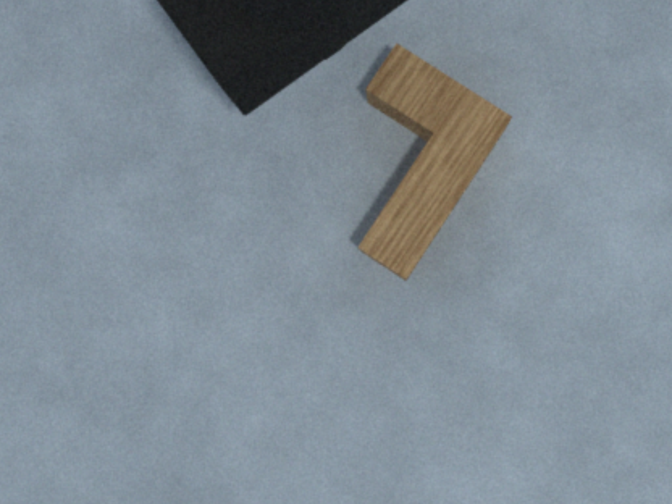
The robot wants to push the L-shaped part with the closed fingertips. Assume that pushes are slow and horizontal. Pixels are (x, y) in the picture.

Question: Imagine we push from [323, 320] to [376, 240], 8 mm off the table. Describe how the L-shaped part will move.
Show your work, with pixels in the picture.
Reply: In the picture, it goes mostly up.
The center of mass is at [428, 158].
The push's line passes through the center of mass.
Pushing up, through the center of mass, slides it with almost no turn.
Answer: It slides along with almost no turn.
